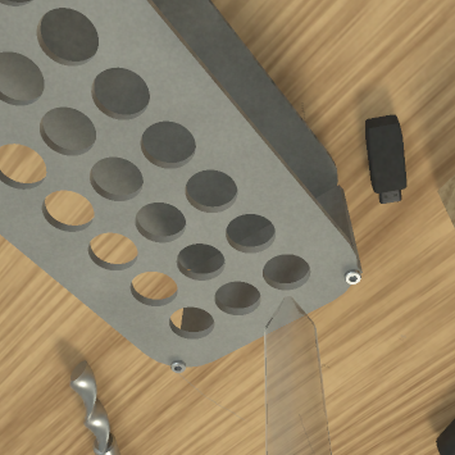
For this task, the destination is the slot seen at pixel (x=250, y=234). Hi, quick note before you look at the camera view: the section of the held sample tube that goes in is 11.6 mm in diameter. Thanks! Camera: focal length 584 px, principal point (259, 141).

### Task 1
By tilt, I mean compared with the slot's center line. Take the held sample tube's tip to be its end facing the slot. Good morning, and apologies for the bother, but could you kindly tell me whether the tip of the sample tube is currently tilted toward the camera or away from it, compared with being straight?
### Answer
Away

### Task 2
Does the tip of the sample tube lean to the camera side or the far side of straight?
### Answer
It leans to the far side, by 5°.

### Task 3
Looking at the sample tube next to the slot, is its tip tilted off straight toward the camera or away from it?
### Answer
Its tip is tilted off away from the camera.

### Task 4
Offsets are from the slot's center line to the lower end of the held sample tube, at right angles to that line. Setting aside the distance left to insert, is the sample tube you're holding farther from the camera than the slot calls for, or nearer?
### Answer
Nearer

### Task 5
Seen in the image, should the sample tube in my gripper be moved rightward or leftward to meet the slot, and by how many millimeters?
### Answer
Leftward, 9.3 mm

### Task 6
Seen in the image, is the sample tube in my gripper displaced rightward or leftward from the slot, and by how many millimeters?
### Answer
Rightward, 9.3 mm
